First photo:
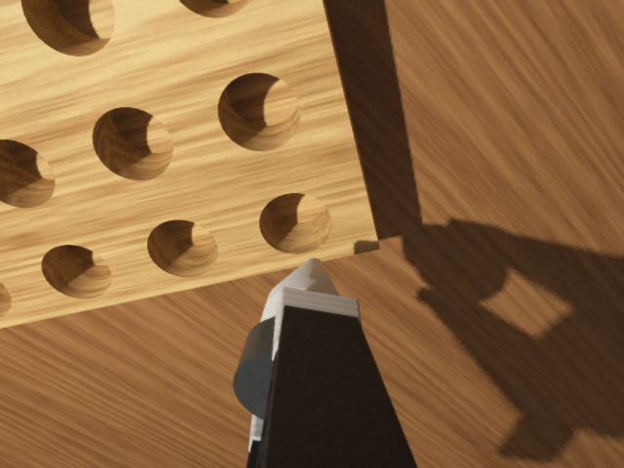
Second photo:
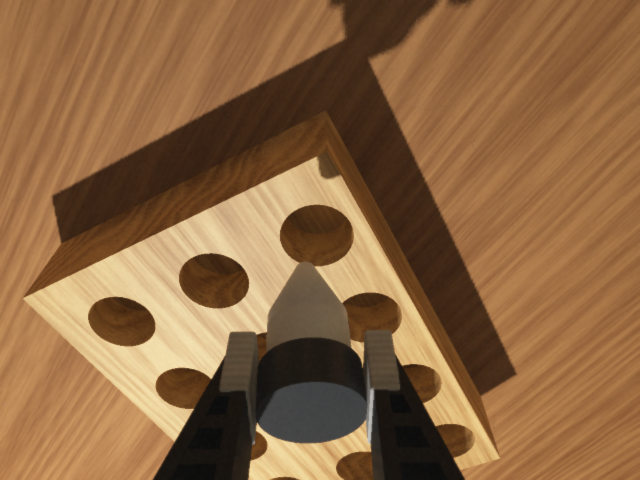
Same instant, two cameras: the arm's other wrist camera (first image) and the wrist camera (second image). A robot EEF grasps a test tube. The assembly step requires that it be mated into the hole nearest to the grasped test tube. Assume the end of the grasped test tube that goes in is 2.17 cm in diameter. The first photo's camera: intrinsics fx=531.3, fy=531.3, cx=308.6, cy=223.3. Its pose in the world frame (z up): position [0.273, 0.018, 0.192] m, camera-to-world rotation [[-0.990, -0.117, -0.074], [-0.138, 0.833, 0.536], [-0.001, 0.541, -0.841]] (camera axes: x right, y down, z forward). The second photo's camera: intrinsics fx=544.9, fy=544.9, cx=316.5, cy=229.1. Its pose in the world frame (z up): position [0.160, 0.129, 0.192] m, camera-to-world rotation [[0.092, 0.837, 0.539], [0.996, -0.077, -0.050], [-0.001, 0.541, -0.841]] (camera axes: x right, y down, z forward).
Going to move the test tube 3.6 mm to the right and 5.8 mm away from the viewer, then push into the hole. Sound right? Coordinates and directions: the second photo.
No. Swing the test tube's back end 3.1° to the left and 7.5° toward the viewer, pivoting on its tip. Then make that move, and slide it straight in.
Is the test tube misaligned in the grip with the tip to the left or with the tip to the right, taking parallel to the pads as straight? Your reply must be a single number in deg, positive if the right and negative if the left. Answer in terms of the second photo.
-2.8
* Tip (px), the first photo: (314, 264)
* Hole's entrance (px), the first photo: (295, 224)
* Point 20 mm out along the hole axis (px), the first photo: (294, 258)
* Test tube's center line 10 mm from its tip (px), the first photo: (310, 286)
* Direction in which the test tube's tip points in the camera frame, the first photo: [0.14, -0.55, 0.82]
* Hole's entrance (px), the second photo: (316, 236)
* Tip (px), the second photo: (305, 268)
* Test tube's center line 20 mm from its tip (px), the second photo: (307, 320)
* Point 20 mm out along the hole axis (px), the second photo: (316, 271)
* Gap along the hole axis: 25.9 mm
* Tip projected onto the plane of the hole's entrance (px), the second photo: (306, 222)
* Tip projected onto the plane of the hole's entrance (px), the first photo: (314, 219)
